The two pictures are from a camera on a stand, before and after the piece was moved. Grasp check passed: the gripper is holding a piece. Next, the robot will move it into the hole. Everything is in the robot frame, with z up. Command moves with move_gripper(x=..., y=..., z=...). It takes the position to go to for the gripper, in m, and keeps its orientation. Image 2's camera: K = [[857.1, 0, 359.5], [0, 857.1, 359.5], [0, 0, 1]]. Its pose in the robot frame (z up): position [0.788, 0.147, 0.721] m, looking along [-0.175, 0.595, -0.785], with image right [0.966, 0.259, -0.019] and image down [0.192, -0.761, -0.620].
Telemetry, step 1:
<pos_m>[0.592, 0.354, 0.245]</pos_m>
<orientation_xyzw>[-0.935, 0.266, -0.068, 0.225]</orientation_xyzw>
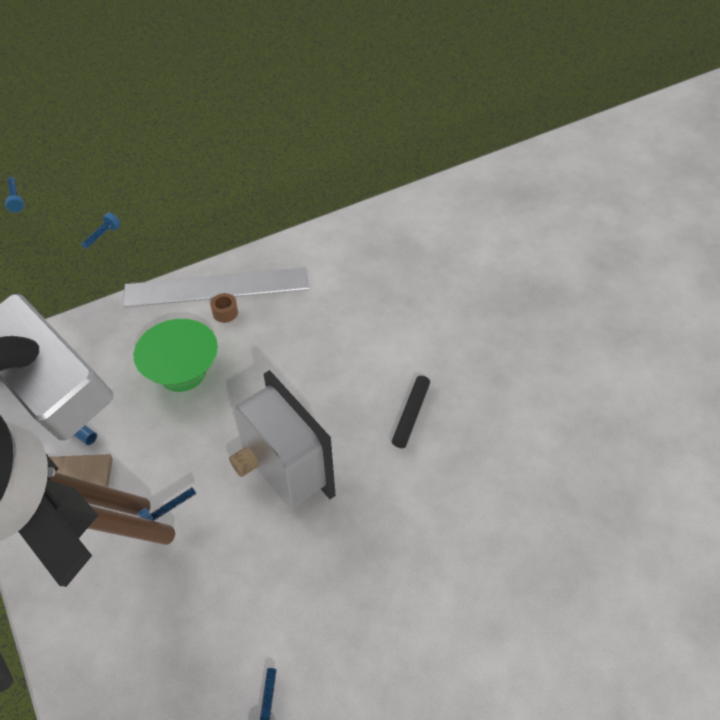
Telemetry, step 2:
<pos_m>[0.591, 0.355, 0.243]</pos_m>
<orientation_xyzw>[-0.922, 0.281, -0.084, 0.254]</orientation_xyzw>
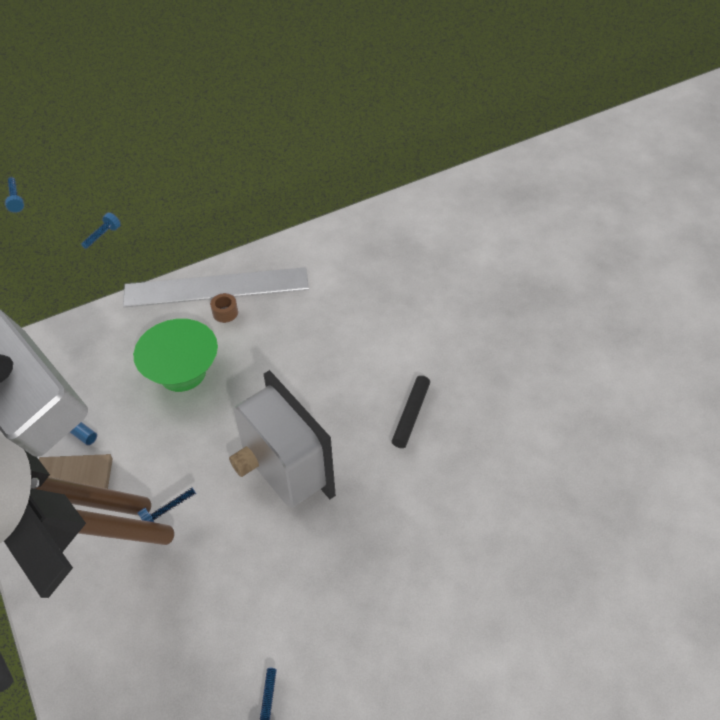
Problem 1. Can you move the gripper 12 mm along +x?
move_gripper(x=0.603, y=0.355, z=0.243)
